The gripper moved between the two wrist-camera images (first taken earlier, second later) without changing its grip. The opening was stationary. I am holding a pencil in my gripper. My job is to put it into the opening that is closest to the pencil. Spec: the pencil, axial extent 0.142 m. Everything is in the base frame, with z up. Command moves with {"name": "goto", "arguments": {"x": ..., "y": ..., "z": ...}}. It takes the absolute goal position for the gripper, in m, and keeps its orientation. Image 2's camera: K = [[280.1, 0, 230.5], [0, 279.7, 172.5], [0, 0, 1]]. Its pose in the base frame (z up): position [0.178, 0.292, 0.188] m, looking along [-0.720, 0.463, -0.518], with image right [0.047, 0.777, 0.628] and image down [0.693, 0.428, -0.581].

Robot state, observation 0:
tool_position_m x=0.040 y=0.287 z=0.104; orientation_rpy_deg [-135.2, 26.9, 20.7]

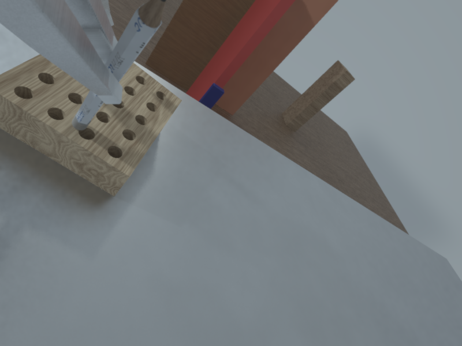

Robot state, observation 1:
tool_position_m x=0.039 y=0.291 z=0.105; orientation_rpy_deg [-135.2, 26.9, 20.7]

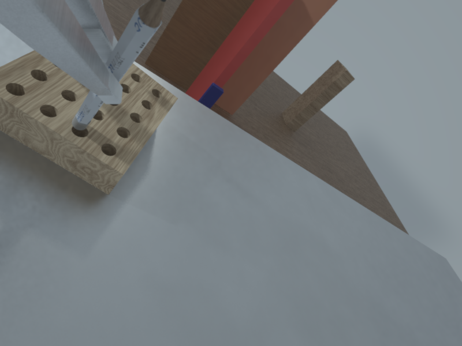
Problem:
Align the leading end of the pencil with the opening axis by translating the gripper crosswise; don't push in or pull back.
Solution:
{"name": "goto", "arguments": {"x": 0.043, "y": 0.293, "z": 0.104}}
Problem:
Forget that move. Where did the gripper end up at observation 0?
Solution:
x=0.040 y=0.287 z=0.104
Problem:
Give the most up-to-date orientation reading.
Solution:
[-135.2, 26.9, 20.7]
